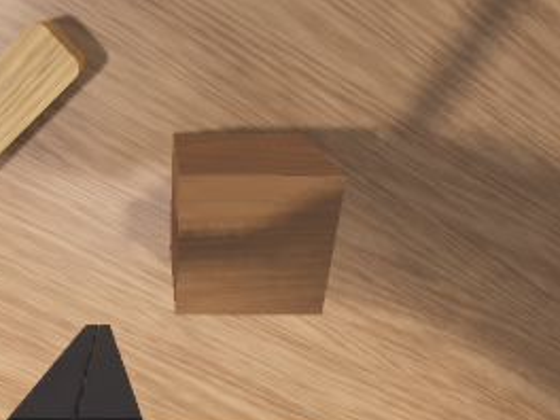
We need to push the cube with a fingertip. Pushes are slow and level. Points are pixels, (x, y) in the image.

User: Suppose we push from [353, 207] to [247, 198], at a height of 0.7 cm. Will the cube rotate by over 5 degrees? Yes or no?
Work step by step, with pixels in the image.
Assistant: In the image, it goes mostly left.
The center of mass is at [242, 218]. Projected to the push's height, it's at [234, 199].
The push's line passes through the center of mass.
Pushing left, through the center of mass, slides it with almost no turn.
Answer: No
